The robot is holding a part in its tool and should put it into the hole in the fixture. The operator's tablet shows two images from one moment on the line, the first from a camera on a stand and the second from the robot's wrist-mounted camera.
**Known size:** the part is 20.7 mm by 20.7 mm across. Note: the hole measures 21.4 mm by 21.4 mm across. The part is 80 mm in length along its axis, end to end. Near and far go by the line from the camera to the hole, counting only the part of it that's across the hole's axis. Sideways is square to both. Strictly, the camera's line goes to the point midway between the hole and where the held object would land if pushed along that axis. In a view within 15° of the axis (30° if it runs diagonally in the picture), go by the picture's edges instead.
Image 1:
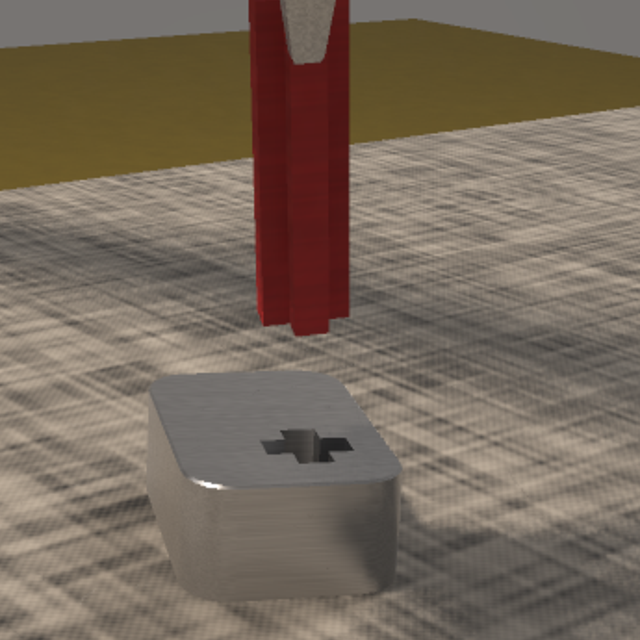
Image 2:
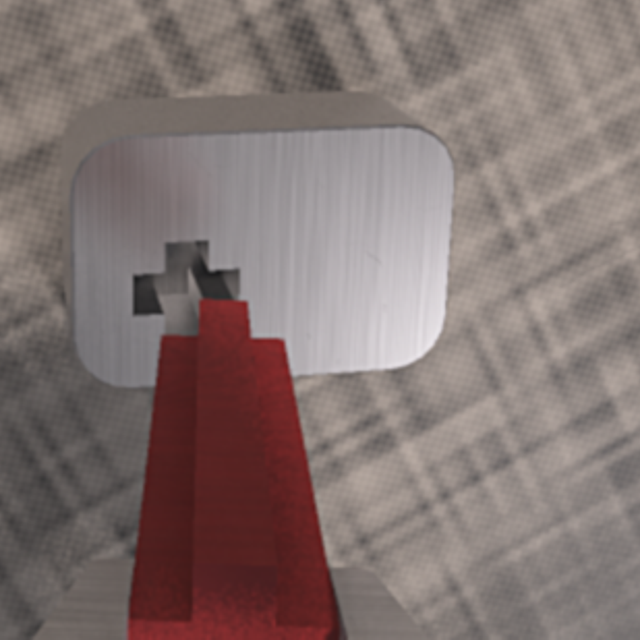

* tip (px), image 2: (221, 359)
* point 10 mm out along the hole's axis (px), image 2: (195, 313)
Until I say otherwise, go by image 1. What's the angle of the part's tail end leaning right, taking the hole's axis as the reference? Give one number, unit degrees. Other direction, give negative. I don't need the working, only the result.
-3
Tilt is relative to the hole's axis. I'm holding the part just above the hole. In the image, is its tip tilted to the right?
Yes
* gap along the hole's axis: 33.3 mm
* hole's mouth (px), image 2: (186, 292)
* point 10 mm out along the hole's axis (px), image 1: (308, 406)
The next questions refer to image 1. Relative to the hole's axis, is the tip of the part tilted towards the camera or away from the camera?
away
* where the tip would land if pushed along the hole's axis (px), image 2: (187, 281)
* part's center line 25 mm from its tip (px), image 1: (301, 218)
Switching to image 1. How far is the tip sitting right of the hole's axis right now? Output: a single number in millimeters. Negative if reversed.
-2.3
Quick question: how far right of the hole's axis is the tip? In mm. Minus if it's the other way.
-2.3
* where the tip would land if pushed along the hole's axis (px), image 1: (297, 445)
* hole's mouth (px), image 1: (306, 445)
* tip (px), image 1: (303, 313)
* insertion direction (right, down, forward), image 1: [-0.04, 0.98, 0.22]
